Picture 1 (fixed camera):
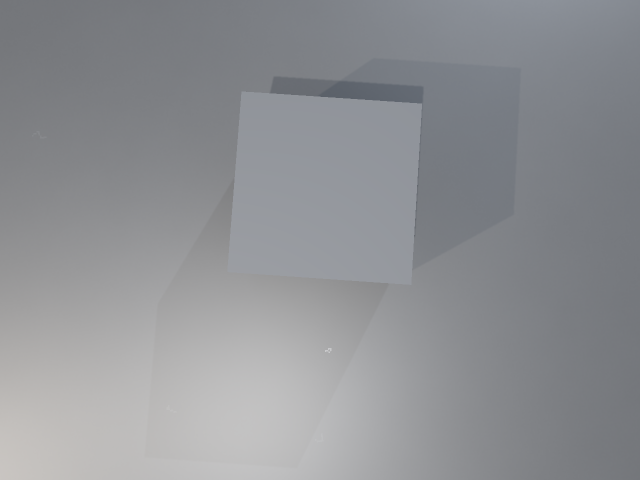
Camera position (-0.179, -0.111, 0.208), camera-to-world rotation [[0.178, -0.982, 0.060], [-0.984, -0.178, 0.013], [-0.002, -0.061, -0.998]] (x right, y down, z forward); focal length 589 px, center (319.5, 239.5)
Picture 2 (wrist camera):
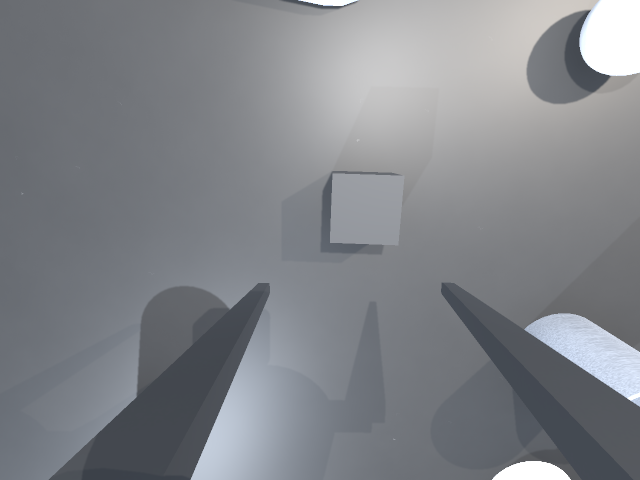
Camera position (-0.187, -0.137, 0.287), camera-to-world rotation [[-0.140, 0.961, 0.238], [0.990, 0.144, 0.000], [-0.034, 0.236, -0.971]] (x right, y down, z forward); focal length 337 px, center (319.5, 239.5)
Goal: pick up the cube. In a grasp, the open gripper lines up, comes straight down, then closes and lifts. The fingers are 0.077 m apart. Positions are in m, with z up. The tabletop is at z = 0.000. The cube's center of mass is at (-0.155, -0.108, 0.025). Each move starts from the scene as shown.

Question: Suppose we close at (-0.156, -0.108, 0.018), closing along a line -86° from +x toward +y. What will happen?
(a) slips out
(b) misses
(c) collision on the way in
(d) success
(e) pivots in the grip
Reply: d

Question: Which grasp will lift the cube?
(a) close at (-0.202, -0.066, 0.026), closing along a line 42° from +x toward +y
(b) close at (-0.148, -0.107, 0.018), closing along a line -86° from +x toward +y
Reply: (b)

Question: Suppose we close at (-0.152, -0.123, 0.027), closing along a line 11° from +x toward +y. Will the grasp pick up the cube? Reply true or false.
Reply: true

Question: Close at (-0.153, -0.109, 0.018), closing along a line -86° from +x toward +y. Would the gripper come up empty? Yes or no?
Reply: No
